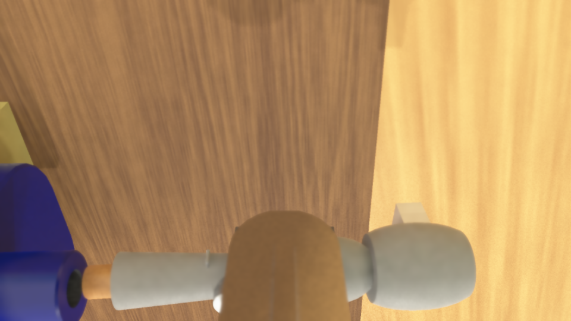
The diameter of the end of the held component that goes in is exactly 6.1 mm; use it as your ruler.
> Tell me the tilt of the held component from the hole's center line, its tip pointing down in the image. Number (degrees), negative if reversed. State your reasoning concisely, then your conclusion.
Tip at (88, 282)
50 mm back along its center line: (356, 268)
If it were straight, that would be at (357, 273)
The difference has a component of 4.8 px up in the image
At about 5.42 px/mm, that's 4.8 / 5.42 = 0.9 mm
Its rear end leans asin(0.9 / 50) = 1° that way, so its tip points down in the image
So: 1
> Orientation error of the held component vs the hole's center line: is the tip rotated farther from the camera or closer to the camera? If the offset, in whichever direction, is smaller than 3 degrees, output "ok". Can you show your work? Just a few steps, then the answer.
Tip at (88, 282)
50 mm back along its center line: (356, 268)
If it were straight, that would be at (357, 273)
The difference has a component of 0.7 px farther from the camera
At about 0.96 px/mm, that's 0.7 / 0.96 = 0.7 mm
Its rear end leans asin(0.7 / 50) = 1° that way, so its tip points closer to the camera
So: ok
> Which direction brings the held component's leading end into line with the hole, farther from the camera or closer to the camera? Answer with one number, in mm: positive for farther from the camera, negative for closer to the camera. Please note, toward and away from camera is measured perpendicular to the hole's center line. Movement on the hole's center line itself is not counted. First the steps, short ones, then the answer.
Tip at (88, 282), hole at (74, 288)
Gap along the axis ≈ 1.4 mm
Pushed straight in, it lands at (80, 282)
Its miss has a component of 5.0 px farther from the camera
Scale that way ≈ 2.31 px/mm
Offset = 5.0 / 2.31 = 2.2 mm
So: -2.2
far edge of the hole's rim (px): (82, 288)
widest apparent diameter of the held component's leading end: 34 px
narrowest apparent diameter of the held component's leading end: 13 px
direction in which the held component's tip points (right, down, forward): [-1.00, 0.04, -0.06]
